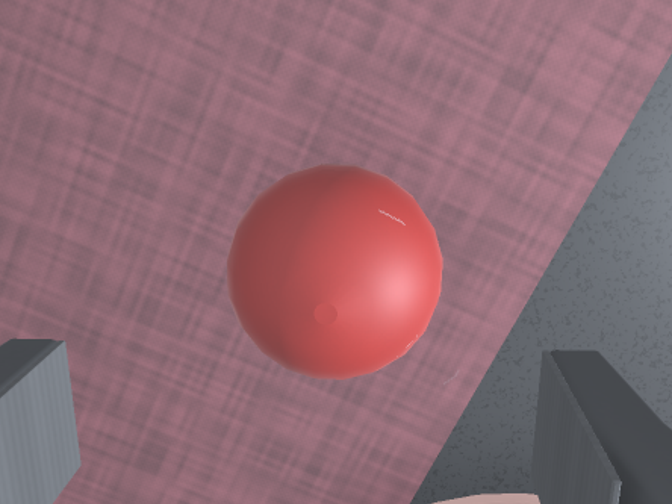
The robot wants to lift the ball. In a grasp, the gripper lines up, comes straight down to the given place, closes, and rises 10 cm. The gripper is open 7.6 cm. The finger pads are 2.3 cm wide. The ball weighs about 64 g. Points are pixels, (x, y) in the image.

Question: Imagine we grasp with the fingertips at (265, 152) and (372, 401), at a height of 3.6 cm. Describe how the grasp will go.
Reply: It's held firmly, and lifts cleanly.
